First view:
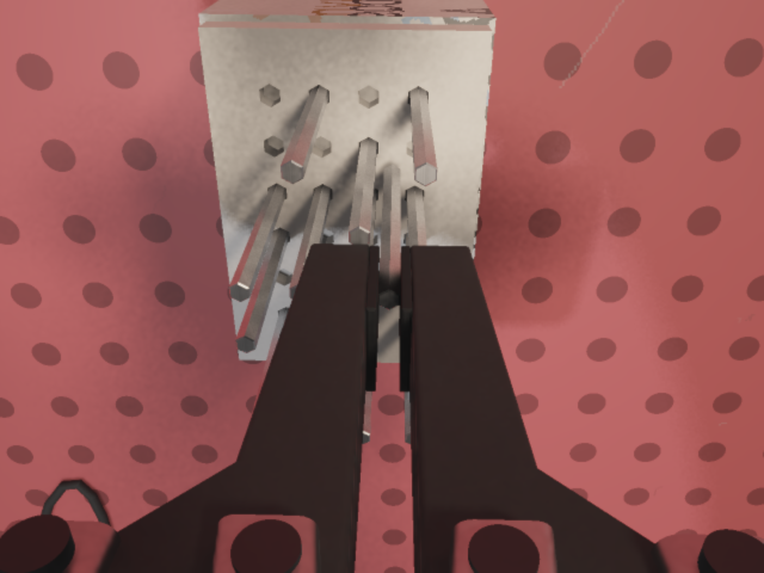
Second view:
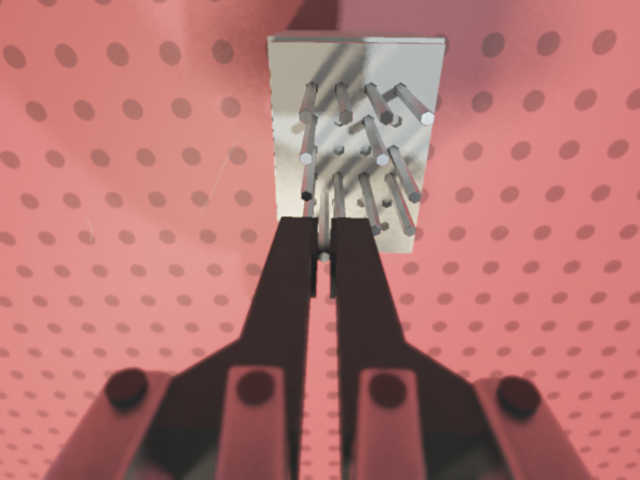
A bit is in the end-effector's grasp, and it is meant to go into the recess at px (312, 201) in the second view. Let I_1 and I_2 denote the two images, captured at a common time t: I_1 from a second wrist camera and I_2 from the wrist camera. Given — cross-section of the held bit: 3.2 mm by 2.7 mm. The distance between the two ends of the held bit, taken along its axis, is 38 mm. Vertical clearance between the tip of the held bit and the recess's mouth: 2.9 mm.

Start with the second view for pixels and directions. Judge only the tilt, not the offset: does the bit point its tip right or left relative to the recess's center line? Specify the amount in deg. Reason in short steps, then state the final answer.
Tip at (324, 196)
30 mm back along its center line: (324, 241)
If it were straight, that would be at (323, 246)
The difference has a component of 0.2 px right
At about 4.06 px/mm, that's 0.2 / 4.06 = 0.0 mm
Its tail end leans asin(0.0 / 30) = 0° that way
Final answer: 0 deg

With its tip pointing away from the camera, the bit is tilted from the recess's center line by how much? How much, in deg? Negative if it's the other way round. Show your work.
If it were straight, the bit would be seen about 24° from end-on
It's seen about 21° from end-on
Its tail end leans 24 - 21 = 3° closer to the camera, so its tip points farther from the camera
Final answer: 3

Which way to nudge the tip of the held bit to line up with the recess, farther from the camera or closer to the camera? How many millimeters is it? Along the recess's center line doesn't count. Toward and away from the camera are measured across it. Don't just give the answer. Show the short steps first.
The second view: tip at (324, 196), recess at (312, 201)
The first view: tip at (392, 172), recess at (416, 148)
Let g be the gap along the axis, d the offset away from the second view's camera, and s the offset to the right in the second view
s ≈ 3.9 mm
In the second view it looks -2.0 mm out along the axis: 0.43 g + 0.9 d - 0.03 s = -2.0
In the first view it looks 3.7 mm out along the axis: 0.33 g - 0.93 d - 0.14 s = 3.7
Solving: g = 3.0 mm, d = -3.5 mm
Final answer: farther, 3.5 mm

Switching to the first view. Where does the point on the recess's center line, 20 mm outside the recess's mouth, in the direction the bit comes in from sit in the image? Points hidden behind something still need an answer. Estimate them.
(419, 195)

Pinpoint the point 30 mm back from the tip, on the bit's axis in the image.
(389, 266)

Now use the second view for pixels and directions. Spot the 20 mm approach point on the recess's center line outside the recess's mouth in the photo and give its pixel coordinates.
(309, 232)

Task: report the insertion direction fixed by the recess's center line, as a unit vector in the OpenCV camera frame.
[0.02, -0.52, 0.86]

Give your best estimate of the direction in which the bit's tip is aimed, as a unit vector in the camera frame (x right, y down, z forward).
[0.01, -0.47, 0.88]

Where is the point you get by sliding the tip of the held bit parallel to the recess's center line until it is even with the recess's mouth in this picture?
(324, 192)

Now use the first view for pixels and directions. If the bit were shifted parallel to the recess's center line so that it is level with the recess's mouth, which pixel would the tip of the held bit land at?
(392, 166)
